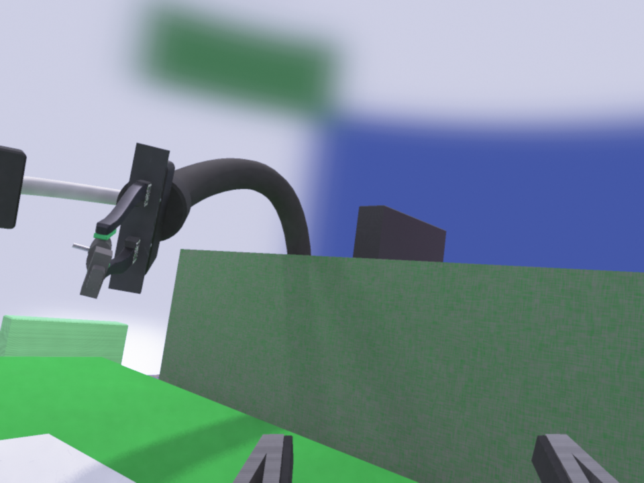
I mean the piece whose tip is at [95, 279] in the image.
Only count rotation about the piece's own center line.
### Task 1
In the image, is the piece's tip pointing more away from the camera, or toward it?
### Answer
toward
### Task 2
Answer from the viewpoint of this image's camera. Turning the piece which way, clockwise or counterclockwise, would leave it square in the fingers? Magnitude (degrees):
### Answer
counterclockwise, 8 deg
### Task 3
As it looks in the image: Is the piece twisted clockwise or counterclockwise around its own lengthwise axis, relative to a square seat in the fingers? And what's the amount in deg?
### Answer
clockwise, 8 deg
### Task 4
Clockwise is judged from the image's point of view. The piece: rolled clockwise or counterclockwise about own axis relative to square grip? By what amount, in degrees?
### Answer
clockwise, 8 deg
